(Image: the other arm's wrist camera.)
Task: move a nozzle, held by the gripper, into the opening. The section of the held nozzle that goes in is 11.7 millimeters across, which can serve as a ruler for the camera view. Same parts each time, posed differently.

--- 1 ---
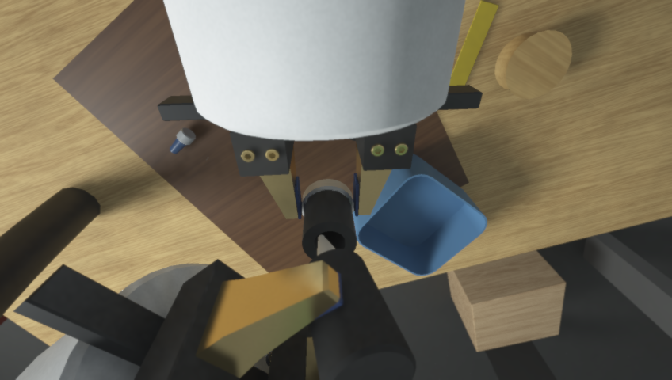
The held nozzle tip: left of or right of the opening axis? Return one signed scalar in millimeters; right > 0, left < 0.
-3.2

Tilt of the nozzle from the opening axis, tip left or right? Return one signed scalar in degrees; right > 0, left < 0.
-11

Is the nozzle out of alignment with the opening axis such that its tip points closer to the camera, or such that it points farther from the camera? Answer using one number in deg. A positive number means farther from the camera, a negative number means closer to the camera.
8

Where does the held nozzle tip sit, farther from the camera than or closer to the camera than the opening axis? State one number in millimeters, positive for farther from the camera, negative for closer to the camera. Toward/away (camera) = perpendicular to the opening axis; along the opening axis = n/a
-3.7

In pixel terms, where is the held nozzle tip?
(321, 237)

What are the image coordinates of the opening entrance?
(329, 243)

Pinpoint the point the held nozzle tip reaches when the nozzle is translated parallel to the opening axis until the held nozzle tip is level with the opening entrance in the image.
(321, 236)

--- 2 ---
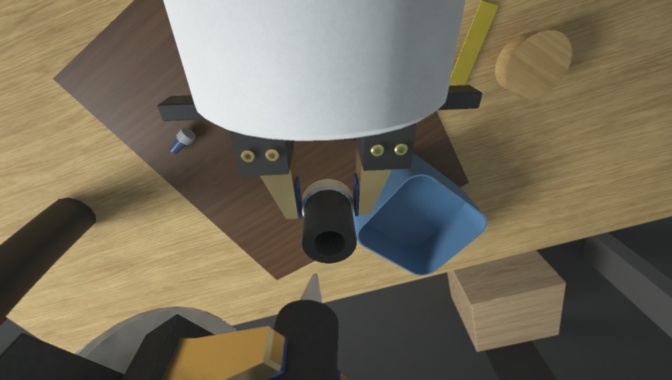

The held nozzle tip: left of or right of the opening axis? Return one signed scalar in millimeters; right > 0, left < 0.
-6.0

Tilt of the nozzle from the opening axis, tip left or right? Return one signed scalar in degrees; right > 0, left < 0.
5

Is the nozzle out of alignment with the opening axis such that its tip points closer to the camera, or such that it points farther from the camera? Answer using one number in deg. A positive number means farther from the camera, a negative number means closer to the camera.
7

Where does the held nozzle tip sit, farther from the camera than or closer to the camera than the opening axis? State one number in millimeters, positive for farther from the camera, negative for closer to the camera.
13.4

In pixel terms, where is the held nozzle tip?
(315, 275)

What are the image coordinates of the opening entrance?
(329, 243)

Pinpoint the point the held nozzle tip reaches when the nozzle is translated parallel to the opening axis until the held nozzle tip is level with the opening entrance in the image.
(315, 268)

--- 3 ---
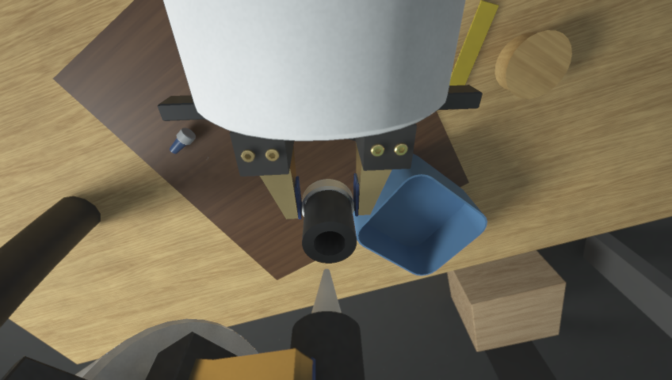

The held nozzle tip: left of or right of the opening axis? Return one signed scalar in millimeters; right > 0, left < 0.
-1.5

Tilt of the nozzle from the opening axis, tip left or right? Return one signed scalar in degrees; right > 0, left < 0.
2

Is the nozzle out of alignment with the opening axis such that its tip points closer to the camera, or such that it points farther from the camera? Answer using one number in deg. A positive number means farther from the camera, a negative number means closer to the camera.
-4

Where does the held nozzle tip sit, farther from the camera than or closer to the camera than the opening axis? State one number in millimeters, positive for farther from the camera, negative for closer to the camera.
4.1

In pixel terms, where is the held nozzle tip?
(326, 270)

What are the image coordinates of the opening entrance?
(329, 243)

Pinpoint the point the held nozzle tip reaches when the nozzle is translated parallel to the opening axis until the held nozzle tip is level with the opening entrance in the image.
(326, 251)

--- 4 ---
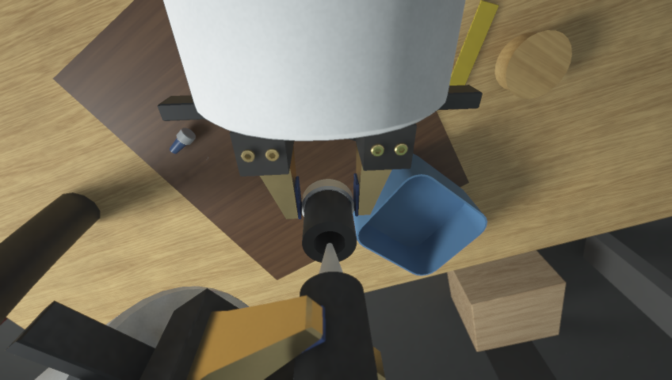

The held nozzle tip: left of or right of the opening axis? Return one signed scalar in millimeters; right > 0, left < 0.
0.0

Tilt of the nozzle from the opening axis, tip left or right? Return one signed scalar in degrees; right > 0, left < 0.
0

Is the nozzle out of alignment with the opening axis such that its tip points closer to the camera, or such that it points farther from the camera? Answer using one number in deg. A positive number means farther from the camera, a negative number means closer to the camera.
0

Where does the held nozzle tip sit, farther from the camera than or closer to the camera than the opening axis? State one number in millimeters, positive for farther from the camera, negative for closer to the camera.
0.0

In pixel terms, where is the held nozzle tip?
(329, 245)

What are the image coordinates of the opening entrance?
(329, 243)

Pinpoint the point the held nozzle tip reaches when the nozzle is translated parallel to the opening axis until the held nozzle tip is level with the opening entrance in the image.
(329, 243)

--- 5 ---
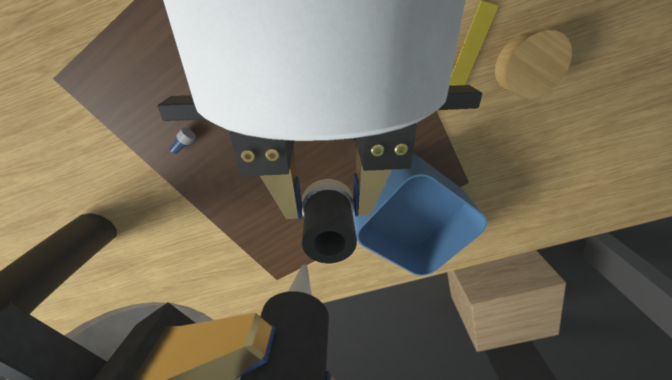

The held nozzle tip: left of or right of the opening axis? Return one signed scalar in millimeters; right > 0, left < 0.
-9.6

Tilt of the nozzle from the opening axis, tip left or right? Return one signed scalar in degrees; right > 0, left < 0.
4

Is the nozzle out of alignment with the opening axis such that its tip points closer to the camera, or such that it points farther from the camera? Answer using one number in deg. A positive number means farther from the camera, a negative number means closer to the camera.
6

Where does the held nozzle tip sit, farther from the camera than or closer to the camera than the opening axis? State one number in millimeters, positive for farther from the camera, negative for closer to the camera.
5.6

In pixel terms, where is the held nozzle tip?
(304, 266)

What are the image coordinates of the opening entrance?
(329, 243)

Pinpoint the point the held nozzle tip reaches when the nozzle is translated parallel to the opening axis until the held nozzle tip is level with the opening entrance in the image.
(305, 254)

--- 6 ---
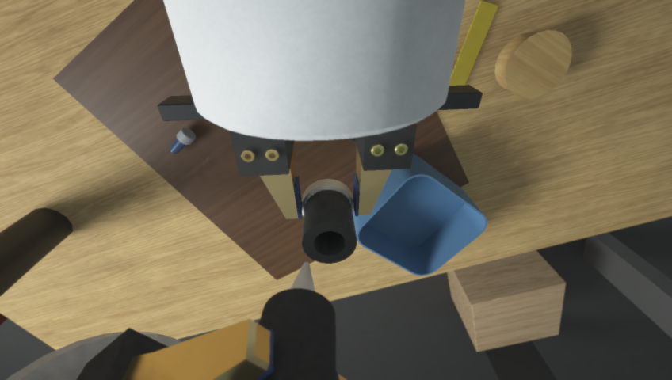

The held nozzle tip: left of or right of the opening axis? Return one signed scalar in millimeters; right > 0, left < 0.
-8.7

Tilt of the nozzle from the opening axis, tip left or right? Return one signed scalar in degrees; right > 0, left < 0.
3

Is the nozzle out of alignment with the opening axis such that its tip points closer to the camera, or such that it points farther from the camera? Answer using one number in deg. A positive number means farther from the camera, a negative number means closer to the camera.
7

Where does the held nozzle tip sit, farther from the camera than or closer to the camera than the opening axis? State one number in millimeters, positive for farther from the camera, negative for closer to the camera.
-0.4

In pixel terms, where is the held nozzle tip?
(306, 264)

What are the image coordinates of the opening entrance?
(329, 243)

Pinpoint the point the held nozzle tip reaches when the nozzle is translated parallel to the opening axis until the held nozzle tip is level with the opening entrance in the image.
(307, 243)

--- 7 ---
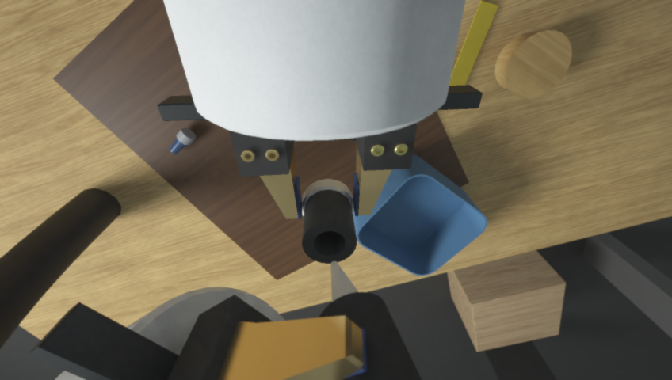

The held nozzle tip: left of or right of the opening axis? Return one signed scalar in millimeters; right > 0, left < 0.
1.3

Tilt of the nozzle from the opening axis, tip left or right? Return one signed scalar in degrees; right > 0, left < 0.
-11

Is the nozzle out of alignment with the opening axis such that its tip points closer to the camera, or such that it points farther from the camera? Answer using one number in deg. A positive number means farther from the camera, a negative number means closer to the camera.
2

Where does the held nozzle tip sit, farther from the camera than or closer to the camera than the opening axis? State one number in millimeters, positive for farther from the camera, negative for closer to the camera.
-1.0

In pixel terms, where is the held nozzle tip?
(334, 263)

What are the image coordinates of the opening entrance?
(329, 243)

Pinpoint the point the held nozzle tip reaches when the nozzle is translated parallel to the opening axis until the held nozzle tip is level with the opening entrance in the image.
(332, 241)

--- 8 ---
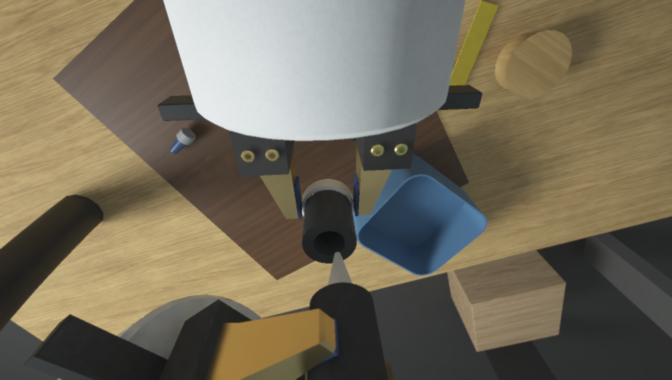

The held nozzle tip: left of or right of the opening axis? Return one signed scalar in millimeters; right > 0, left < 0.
2.9

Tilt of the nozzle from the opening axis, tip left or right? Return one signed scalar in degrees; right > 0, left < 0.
0

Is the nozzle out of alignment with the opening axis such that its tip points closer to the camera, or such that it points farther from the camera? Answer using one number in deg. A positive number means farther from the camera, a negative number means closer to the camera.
0

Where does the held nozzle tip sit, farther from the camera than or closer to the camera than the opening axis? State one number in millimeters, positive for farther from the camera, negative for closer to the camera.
3.6

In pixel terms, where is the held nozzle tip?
(337, 254)

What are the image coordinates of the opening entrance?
(329, 243)

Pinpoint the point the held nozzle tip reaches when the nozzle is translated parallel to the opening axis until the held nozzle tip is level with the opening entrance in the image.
(337, 249)
